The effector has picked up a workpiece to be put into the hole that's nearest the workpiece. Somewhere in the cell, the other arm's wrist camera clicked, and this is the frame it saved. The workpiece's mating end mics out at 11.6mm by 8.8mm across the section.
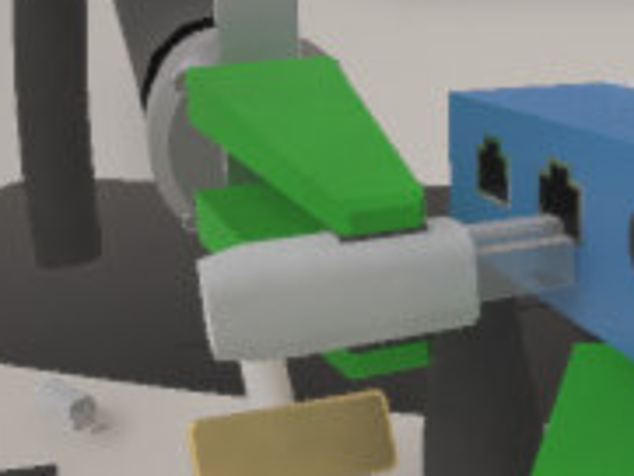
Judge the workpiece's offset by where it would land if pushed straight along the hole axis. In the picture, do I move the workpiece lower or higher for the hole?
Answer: Move it higher in the picture.
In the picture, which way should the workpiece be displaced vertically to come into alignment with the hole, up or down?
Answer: Up
